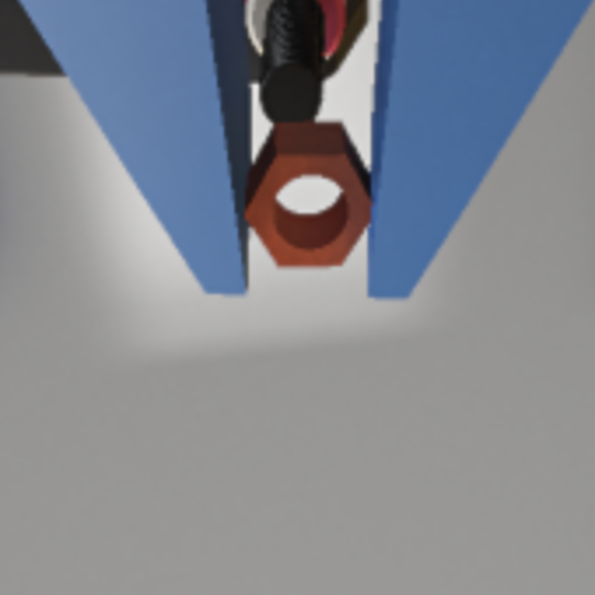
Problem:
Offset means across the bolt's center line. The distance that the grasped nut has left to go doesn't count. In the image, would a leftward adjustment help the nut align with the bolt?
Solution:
Yes
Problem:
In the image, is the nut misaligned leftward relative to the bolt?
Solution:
No
